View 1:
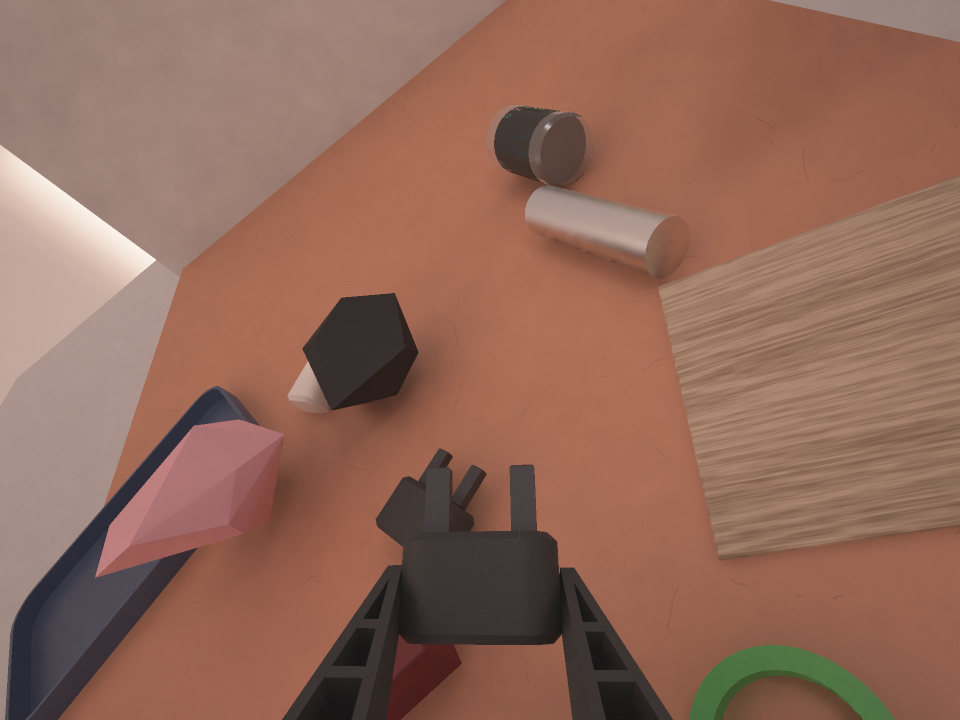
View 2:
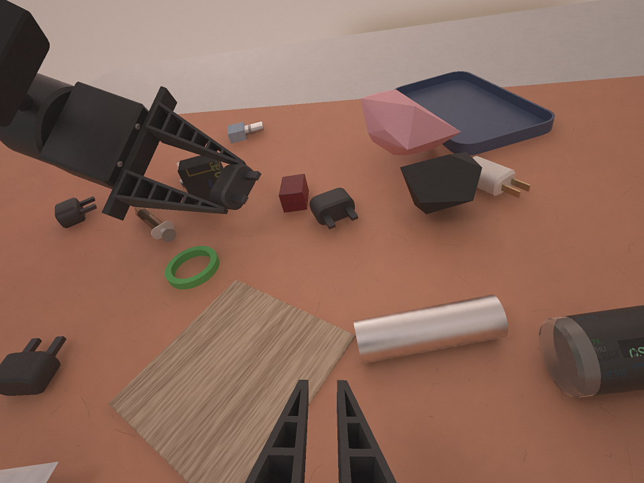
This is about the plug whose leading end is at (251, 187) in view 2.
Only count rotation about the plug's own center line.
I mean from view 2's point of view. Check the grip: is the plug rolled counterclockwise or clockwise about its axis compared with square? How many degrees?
clockwise, 7°
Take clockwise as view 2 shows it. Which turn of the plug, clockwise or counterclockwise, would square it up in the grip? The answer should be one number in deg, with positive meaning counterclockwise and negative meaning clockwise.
7
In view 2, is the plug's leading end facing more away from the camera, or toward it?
toward
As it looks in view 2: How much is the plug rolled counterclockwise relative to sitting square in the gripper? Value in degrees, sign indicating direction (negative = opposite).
-7
